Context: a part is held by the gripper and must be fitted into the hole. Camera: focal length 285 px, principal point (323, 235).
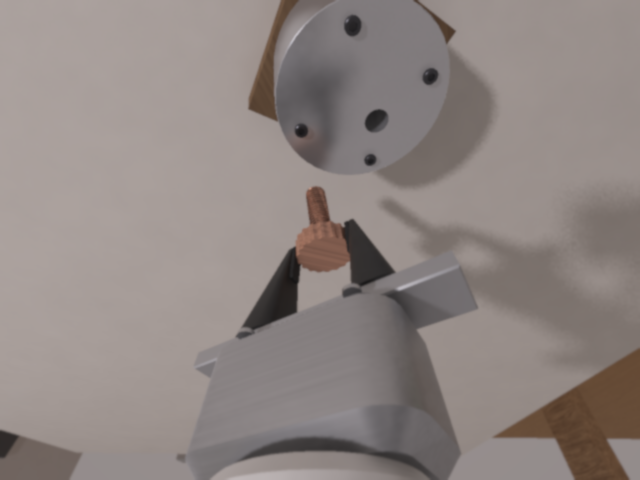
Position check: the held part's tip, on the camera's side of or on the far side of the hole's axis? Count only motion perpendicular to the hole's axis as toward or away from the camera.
far side

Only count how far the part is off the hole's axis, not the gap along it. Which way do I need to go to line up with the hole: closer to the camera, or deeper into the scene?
Closer to the camera.
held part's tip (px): (315, 193)
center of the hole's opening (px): (376, 121)
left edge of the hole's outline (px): (364, 125)
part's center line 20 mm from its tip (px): (320, 221)
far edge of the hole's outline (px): (378, 131)
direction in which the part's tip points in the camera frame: [-0.13, -0.74, 0.66]

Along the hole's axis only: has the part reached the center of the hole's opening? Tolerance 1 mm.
yes
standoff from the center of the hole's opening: 0.2 mm
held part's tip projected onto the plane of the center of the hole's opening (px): (315, 193)
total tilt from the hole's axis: 0°
